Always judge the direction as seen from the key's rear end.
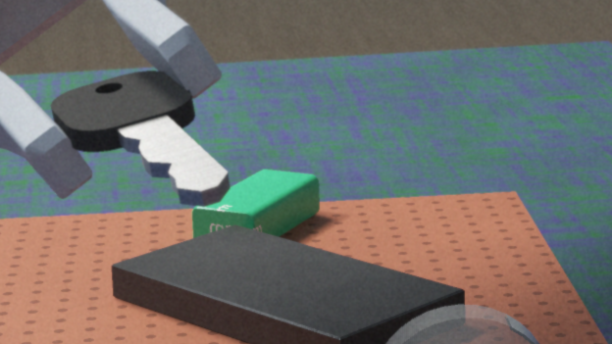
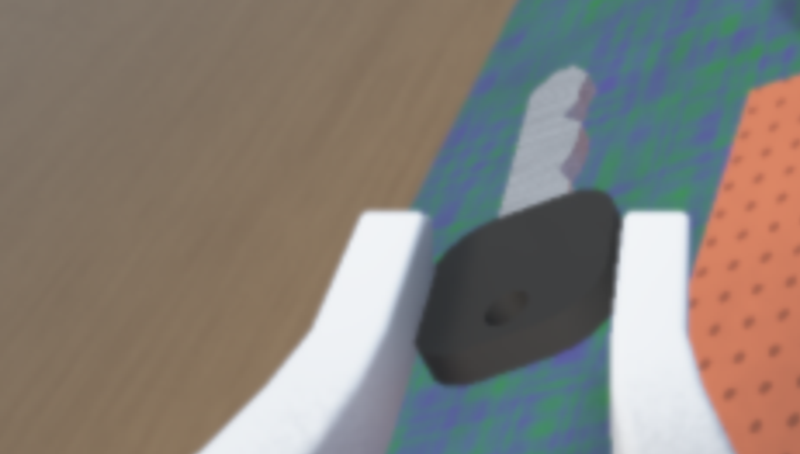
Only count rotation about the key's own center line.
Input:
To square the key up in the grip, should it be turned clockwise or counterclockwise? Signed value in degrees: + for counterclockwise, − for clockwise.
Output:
-23
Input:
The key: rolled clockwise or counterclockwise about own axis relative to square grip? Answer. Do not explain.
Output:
counterclockwise
